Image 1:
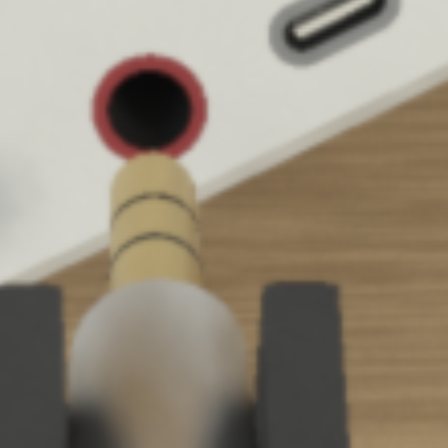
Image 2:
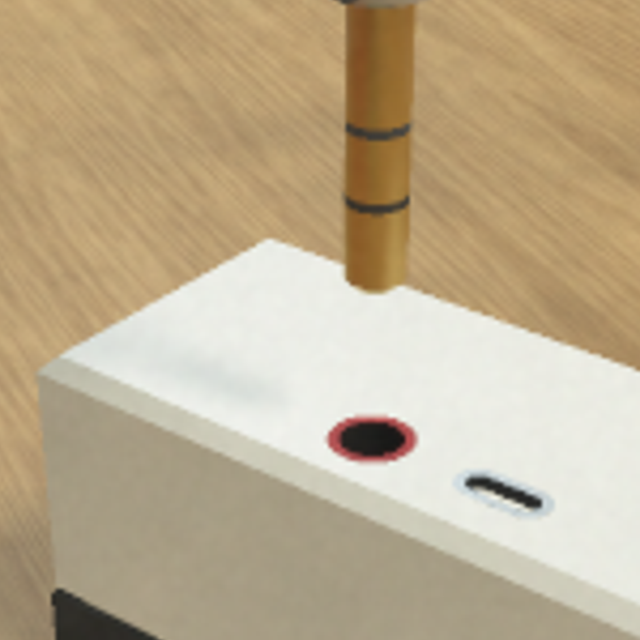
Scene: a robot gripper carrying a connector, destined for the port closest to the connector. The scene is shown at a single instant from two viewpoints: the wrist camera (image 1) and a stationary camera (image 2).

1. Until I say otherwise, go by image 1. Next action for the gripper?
It's lined up and straight, so guide it straight in.
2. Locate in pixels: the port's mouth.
(149, 110)
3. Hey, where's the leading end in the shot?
(152, 189)
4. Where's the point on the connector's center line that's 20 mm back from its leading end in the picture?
(156, 297)
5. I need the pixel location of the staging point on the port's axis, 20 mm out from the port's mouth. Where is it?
(152, 199)
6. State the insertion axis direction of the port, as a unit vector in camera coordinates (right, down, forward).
[-0.02, -0.46, 0.89]
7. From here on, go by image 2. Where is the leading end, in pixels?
(375, 283)
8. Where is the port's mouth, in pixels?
(371, 439)
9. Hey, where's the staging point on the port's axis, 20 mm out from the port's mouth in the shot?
(375, 266)
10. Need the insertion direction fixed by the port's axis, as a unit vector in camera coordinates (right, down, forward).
[0.03, 0.79, 0.61]
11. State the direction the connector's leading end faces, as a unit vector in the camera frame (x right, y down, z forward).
[0.03, 0.79, 0.61]
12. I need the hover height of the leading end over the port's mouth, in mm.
18 mm
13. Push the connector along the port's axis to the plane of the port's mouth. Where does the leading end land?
(371, 439)
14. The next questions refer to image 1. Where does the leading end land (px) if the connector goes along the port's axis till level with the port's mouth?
(149, 110)
